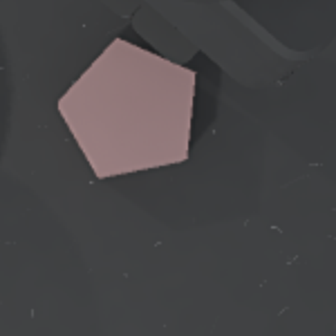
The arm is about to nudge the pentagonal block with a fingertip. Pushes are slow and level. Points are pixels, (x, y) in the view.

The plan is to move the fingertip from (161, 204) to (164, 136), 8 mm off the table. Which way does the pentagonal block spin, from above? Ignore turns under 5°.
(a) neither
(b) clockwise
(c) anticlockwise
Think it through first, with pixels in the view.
In the view, it goes mostly up.
The center of mass is at (129, 112).
The push's line passes right of the center of mass.
Pushing up, right of the center of mass, turns it counterclockwise.
Answer: c
